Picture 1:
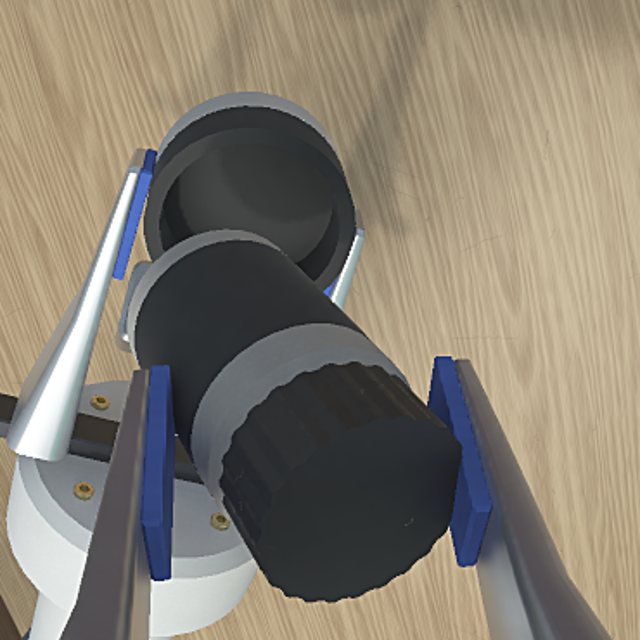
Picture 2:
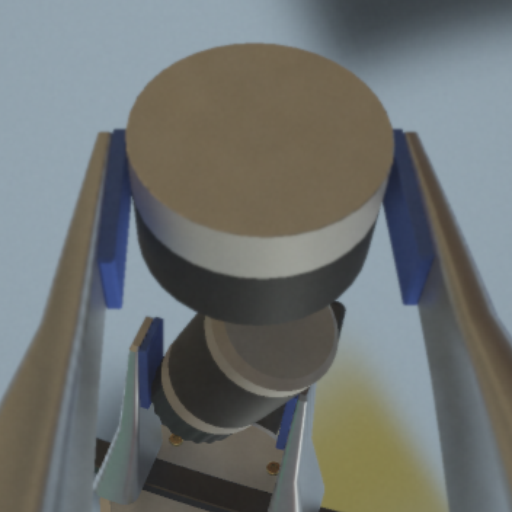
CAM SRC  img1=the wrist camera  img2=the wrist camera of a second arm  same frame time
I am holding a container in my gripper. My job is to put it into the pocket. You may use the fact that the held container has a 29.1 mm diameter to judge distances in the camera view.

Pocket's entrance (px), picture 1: (249, 228)
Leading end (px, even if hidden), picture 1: (211, 308)
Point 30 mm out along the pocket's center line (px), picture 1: (254, 305)
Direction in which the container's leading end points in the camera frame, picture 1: [-0.38, -0.49, 0.78]
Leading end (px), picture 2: (280, 322)
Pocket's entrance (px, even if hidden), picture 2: (254, 223)
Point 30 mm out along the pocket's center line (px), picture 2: (247, 311)
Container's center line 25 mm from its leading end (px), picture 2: (237, 360)
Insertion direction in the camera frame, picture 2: [0.01, -0.69, -0.73]
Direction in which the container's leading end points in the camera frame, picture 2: [0.34, -0.56, -0.76]
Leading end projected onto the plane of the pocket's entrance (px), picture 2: (293, 230)
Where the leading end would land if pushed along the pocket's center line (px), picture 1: (213, 226)

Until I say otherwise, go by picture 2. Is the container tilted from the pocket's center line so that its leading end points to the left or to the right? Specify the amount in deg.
Right, 20 degrees

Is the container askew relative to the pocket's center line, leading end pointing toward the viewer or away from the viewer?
Toward

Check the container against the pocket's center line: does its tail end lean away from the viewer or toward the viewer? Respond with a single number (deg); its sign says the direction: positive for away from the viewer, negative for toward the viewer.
5

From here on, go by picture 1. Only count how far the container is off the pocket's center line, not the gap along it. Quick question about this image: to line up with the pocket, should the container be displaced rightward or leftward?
It should be displaced rightward.

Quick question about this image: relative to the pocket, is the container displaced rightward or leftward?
It's displaced leftward.

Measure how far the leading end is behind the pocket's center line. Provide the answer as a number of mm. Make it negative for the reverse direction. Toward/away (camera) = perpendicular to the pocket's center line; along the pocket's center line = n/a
-1

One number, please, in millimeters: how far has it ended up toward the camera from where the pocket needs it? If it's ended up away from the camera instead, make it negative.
+1 mm
